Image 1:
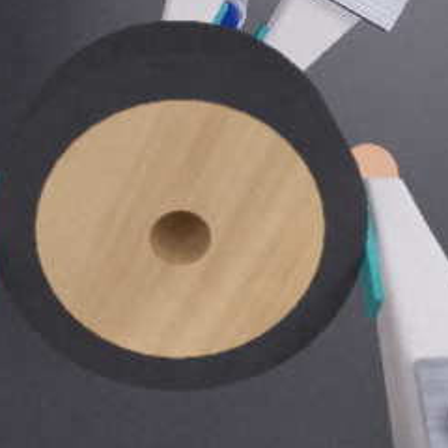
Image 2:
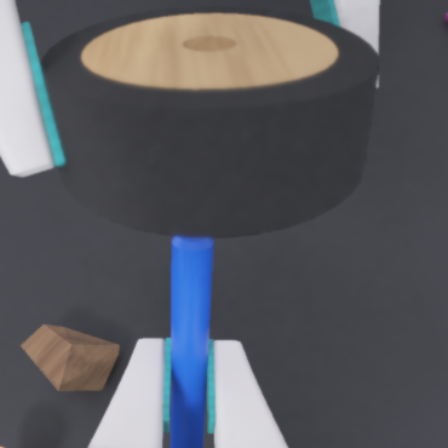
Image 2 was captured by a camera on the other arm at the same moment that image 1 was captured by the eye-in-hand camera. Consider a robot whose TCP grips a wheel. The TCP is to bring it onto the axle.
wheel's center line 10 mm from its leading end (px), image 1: (179, 213)
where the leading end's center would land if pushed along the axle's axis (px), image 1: (191, 126)
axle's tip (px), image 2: (192, 235)
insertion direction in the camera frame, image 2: [-0.03, 0.84, 0.54]
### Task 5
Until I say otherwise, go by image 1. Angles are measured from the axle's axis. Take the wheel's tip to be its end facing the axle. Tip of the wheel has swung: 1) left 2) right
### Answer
1
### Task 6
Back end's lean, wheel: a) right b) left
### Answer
a
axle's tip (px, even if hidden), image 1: (191, 154)
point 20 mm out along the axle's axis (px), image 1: (174, 228)
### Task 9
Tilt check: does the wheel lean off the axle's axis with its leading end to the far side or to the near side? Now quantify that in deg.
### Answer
9 deg to the far side
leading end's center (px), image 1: (178, 181)
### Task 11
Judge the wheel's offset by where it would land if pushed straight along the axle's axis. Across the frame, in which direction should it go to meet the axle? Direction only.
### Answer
right
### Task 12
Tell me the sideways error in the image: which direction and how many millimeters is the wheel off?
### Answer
Left, 1.0 mm
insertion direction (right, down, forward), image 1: [0.09, -0.46, 0.88]
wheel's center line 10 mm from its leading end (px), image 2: (210, 88)
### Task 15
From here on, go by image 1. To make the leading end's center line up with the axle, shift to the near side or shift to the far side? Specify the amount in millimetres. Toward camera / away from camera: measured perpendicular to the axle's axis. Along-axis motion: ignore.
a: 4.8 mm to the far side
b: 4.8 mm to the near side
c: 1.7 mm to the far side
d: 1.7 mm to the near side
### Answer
a
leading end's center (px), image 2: (211, 151)
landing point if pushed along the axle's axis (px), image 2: (207, 247)
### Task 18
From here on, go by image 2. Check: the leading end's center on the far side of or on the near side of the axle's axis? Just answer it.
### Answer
near side
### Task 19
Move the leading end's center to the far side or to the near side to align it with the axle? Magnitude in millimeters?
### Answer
4.3 mm to the far side
